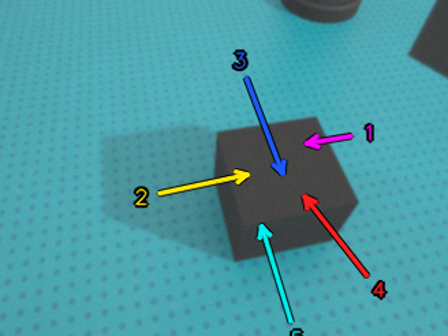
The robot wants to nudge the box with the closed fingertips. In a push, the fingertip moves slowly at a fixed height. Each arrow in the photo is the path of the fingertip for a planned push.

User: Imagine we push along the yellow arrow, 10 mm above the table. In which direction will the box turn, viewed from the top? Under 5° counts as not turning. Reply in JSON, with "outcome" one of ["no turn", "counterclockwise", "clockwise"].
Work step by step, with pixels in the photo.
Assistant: The push goes from (159, 193) to (247, 174).
In the photo, it goes mostly right.
The center of mass is at (276, 187). Projected to the push's height, it's at (272, 200).
The push's line passes above the center of mass.
Pushing right, above the center of mass, turns it clockwise.
Answer: {"outcome": "clockwise"}
